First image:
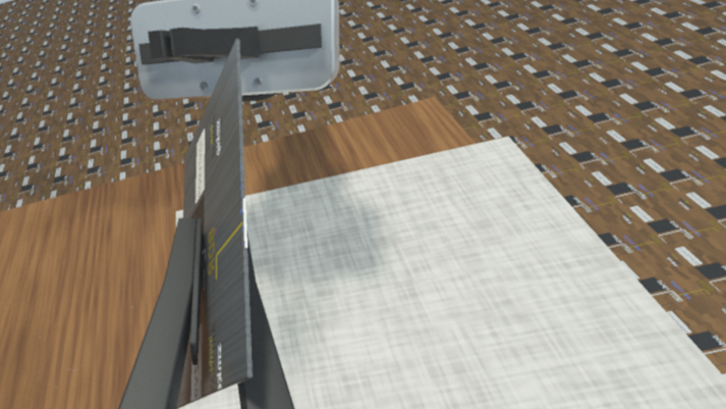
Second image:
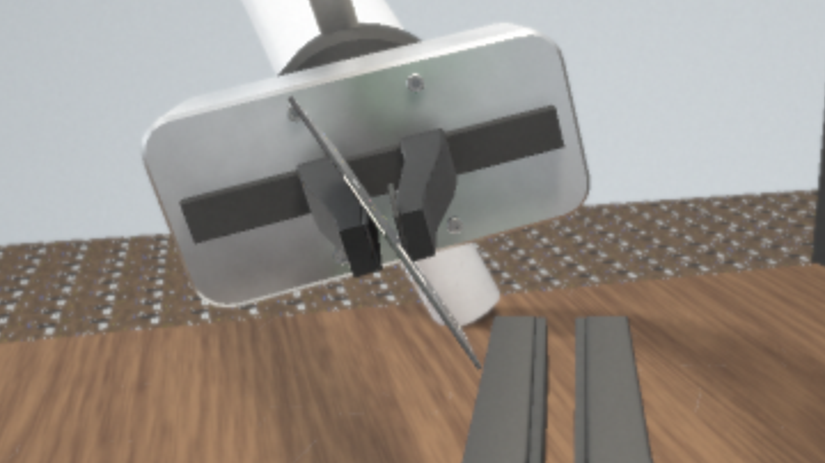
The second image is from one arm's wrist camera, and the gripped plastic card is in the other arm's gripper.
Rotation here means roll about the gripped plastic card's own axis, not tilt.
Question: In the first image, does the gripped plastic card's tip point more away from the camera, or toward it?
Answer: Away

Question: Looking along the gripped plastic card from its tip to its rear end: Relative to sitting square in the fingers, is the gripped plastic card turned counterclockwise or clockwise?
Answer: Counterclockwise
